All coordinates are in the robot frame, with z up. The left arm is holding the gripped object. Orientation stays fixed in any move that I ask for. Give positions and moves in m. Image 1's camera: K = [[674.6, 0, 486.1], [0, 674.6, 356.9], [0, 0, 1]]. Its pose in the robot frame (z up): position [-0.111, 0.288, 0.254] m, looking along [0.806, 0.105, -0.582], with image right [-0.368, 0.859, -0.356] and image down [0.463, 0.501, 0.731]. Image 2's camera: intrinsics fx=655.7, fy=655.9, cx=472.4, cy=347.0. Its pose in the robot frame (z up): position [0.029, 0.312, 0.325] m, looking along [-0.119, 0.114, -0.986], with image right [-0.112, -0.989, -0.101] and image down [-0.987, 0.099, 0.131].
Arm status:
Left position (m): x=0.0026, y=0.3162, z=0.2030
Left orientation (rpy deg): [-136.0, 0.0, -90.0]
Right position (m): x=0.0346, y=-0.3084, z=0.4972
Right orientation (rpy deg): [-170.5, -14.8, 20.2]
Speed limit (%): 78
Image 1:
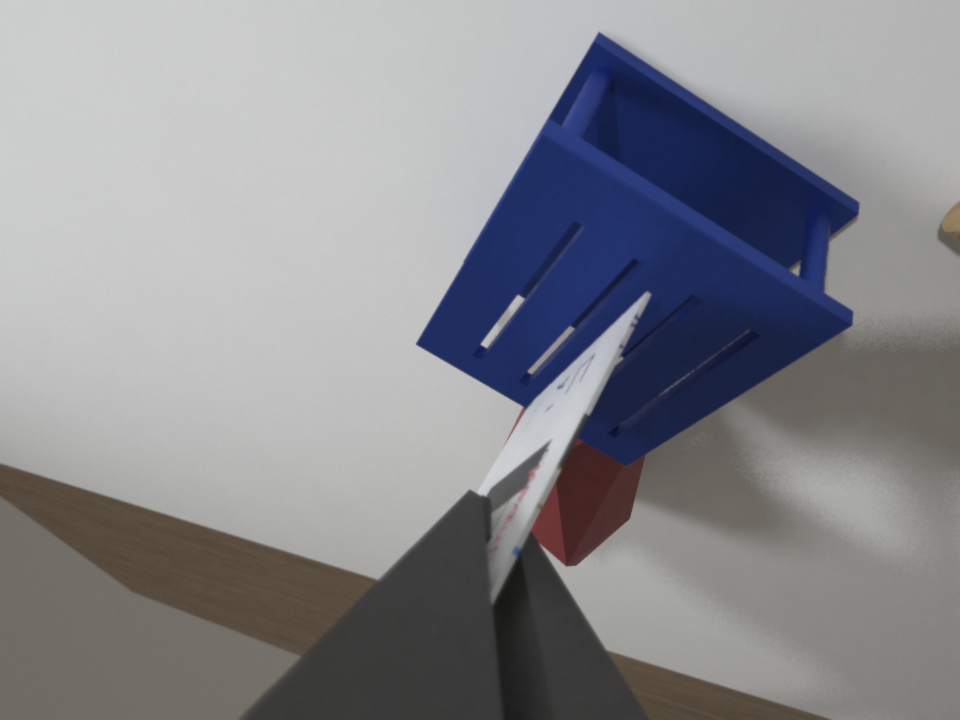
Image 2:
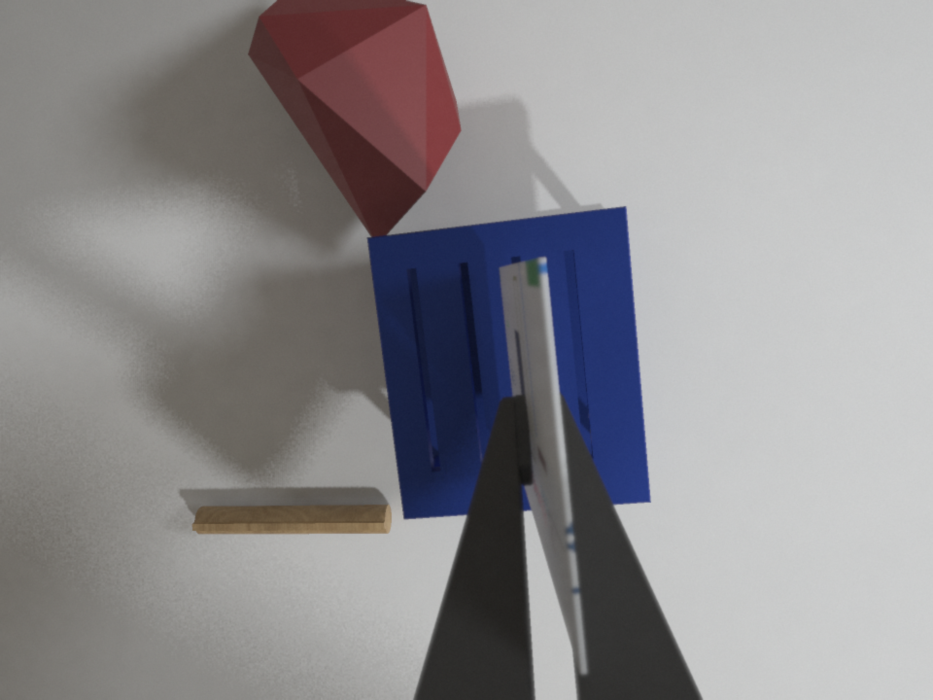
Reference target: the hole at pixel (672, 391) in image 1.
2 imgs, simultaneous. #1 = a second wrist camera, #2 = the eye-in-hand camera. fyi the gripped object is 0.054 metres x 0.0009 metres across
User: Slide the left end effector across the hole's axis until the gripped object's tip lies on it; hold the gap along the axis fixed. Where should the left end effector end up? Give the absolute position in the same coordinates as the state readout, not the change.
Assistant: x=0.0041, y=0.3401, z=0.2030
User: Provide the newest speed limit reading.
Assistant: 78%
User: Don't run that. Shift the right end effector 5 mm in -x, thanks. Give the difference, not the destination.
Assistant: x=-0.0050, y=0.0000, z=0.0000
